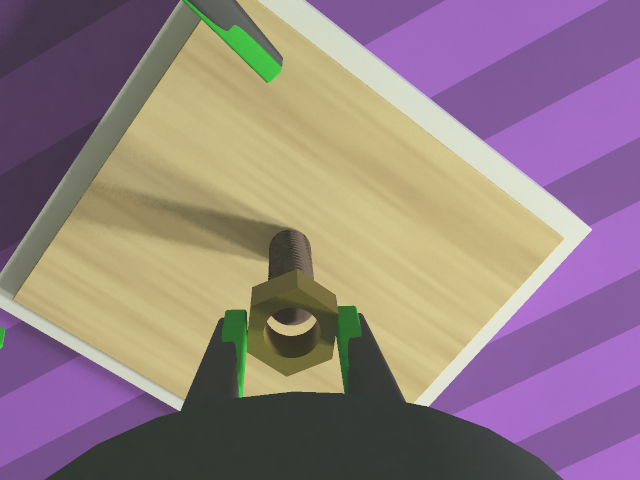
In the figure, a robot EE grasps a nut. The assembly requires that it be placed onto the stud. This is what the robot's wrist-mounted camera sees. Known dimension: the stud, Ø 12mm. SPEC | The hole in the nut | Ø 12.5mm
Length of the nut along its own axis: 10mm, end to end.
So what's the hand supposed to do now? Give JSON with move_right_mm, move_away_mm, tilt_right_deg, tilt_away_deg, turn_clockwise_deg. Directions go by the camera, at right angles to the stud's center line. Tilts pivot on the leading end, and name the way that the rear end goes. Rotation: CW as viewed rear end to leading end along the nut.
{"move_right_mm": 0.1, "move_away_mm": 0.0, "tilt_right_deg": 0, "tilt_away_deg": 0, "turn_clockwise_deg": 0}
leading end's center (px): (291, 312)
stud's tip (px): (291, 304)
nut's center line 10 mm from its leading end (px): (292, 332)
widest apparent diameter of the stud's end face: 49 px
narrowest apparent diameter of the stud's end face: 43 px
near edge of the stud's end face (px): (291, 282)
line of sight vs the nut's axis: 26.9°
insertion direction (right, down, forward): [-0.05, -0.36, 0.93]
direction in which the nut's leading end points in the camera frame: [-0.05, -0.36, 0.93]
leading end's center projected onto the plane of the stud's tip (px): (291, 304)
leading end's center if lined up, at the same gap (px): (292, 312)
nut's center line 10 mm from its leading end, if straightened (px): (292, 332)
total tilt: 0.1°
